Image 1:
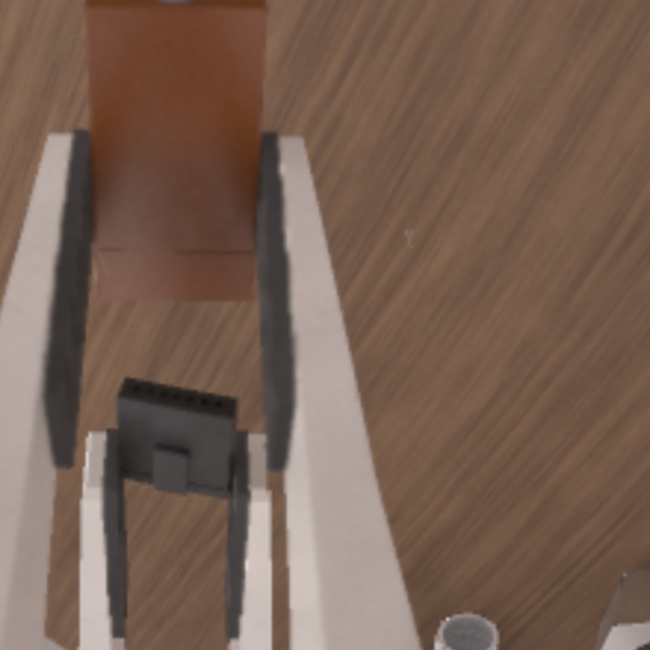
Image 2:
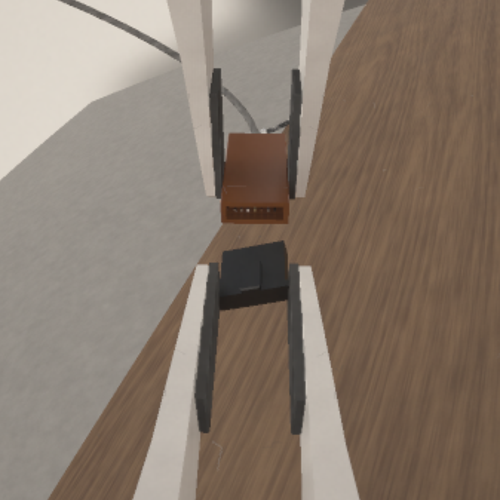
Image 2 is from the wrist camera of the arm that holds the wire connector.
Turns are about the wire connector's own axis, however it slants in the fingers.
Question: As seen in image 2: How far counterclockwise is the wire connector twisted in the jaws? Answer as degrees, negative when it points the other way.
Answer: 14.4

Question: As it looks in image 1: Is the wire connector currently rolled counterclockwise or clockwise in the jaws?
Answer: Clockwise

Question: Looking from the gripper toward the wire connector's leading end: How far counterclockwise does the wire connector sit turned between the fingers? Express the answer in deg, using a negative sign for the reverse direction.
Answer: 14.4

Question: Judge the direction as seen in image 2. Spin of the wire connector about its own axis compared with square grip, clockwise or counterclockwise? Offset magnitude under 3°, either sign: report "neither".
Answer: Counterclockwise
